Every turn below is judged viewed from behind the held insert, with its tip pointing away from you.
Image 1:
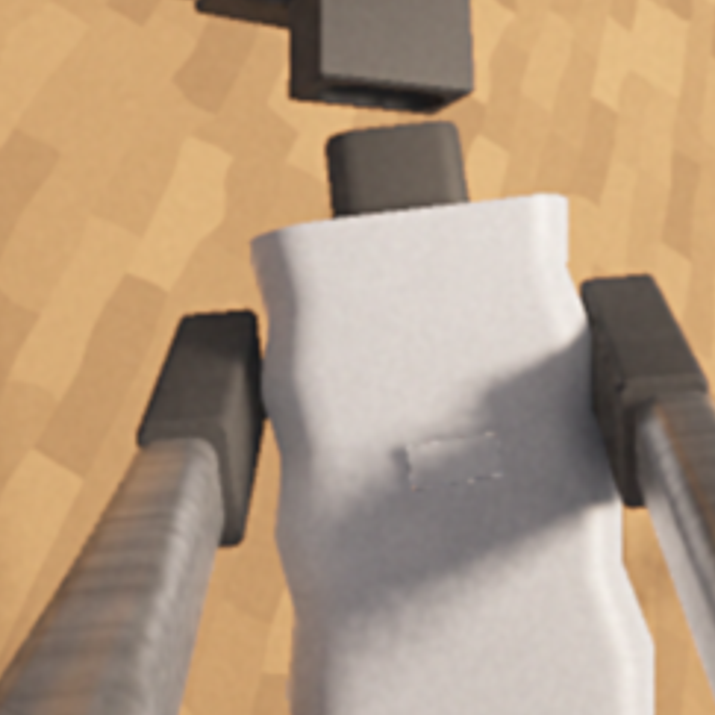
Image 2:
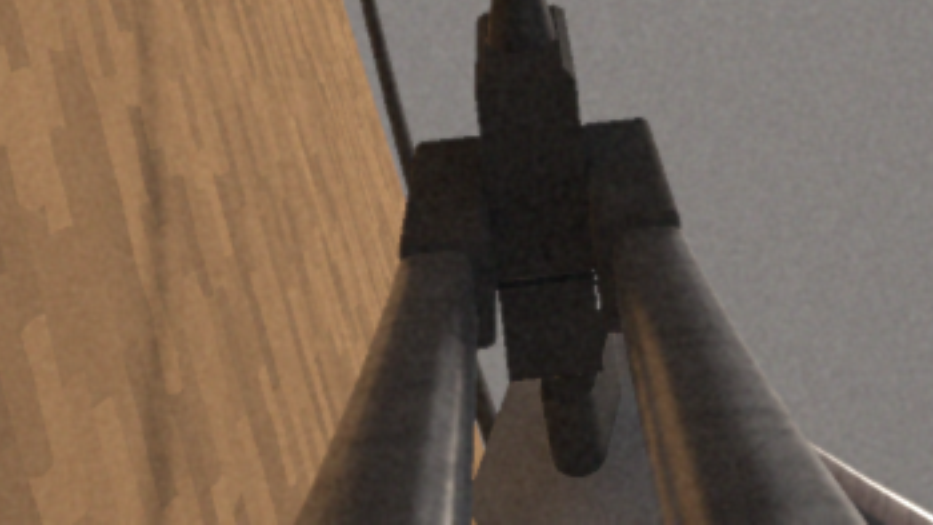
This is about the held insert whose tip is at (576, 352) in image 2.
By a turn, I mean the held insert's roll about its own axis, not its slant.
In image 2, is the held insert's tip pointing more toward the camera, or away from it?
toward
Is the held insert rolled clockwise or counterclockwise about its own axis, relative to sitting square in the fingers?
clockwise
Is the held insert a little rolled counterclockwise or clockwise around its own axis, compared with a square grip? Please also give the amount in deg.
clockwise, 9 degrees
